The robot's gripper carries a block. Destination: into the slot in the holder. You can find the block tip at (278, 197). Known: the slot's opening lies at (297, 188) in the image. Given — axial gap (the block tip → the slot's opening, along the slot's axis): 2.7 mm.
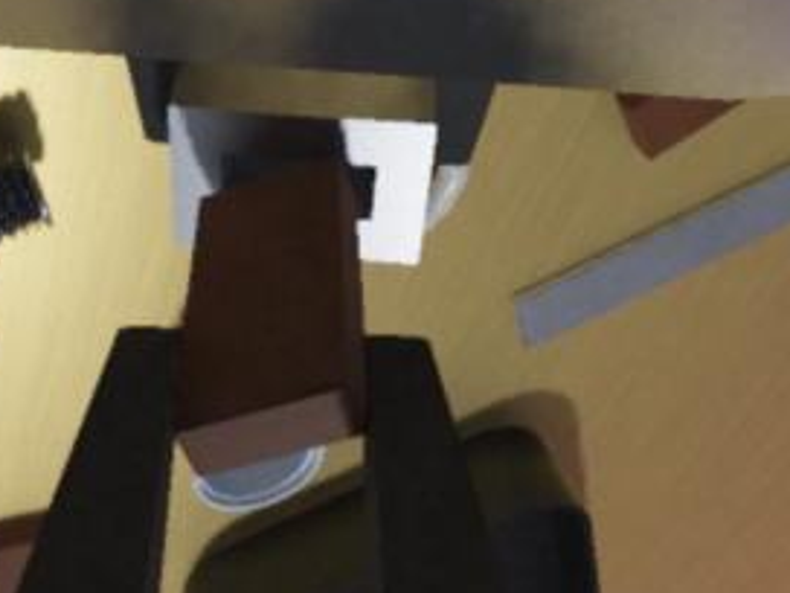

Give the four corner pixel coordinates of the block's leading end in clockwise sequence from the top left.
(206, 197), (335, 156), (351, 197), (224, 236)
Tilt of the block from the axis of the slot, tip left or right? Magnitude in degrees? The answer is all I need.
4° left
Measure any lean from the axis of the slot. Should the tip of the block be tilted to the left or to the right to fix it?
The tip should be tilted to the right.
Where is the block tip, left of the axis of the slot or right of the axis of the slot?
Left
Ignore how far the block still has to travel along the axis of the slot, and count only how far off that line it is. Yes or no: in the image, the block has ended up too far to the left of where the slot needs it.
Yes
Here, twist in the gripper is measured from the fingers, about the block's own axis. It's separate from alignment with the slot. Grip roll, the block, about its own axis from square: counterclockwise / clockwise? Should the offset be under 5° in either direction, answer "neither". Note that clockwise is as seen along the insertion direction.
Counterclockwise
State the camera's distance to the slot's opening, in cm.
15.4 cm
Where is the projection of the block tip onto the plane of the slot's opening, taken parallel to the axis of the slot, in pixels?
(280, 184)
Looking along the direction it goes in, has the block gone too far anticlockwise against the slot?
Yes
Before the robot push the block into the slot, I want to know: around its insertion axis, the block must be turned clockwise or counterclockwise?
Clockwise
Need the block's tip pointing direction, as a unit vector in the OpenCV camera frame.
[0.03, -0.62, 0.79]
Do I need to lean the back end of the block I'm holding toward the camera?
No.
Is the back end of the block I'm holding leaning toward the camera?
Yes.
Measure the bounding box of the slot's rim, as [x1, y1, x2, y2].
[220, 153, 378, 221]
